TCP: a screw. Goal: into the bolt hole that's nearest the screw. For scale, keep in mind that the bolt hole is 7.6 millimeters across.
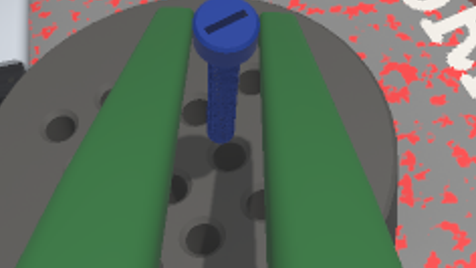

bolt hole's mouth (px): (228, 153)
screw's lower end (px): (220, 131)
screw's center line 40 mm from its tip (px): (225, 35)
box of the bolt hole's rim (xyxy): [211, 139, 245, 168]
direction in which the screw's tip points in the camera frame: [-0.03, 0.59, 0.80]
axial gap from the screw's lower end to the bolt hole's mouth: 10.6 mm
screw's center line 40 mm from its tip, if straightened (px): (184, 7)
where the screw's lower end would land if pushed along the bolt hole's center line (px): (228, 158)

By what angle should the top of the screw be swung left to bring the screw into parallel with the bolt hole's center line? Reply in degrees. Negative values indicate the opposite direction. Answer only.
+8

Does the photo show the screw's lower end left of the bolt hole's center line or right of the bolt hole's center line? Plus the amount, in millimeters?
left, 0.4 mm

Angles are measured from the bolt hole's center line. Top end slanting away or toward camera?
toward

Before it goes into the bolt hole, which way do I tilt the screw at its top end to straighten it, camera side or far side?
Far side
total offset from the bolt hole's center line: 1.2 mm
